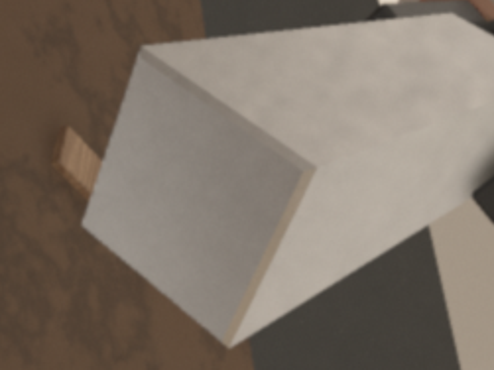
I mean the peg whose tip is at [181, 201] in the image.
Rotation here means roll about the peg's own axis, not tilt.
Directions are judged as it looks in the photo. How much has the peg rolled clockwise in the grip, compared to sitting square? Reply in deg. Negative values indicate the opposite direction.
-19
